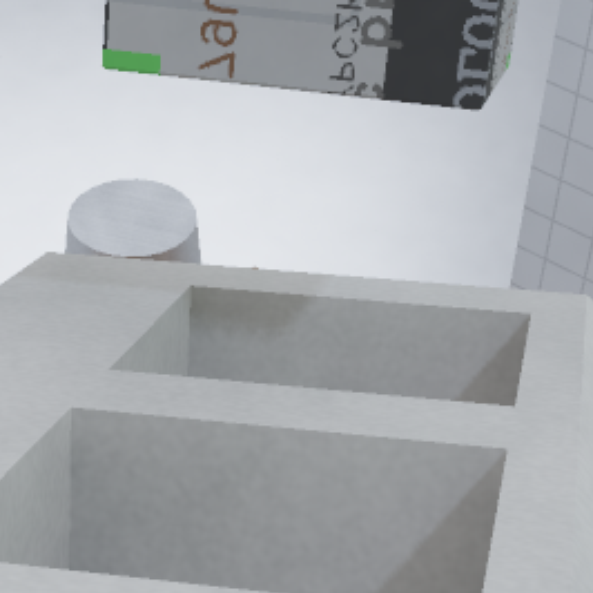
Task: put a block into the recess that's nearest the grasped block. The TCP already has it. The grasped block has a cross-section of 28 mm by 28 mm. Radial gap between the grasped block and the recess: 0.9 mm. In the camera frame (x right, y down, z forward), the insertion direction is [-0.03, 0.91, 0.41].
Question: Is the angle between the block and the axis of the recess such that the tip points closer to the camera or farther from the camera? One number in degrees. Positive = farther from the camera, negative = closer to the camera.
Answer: +1
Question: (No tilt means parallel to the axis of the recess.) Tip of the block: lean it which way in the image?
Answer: Right
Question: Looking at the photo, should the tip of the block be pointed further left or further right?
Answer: It should be pointed further right.
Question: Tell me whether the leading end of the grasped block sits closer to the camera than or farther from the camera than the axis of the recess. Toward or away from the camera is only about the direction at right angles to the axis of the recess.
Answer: farther
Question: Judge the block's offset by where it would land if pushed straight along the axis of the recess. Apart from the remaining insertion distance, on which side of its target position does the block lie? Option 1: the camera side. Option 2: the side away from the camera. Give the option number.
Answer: 2
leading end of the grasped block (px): (319, 69)
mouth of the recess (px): (335, 339)
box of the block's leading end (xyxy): [101, 34, 508, 111]
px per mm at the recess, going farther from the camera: 3.1
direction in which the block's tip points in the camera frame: [-0.08, 0.90, 0.42]
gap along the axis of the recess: 1.97 cm
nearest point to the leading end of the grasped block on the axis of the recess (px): (353, 81)
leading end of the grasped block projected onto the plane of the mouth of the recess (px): (303, 315)
